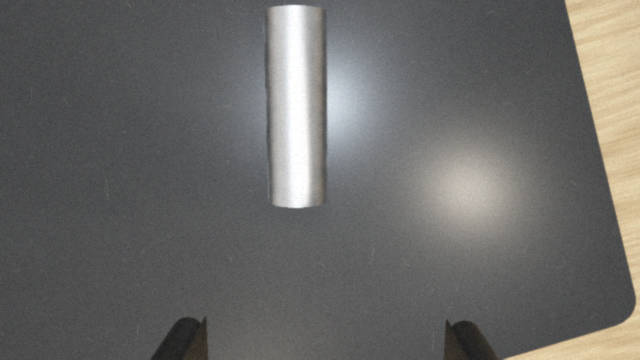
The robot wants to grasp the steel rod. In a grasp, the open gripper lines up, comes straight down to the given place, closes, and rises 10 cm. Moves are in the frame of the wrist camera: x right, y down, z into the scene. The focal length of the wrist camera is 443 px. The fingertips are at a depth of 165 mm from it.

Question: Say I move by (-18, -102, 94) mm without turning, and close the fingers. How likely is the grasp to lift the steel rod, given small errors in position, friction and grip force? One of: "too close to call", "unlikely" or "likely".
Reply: likely
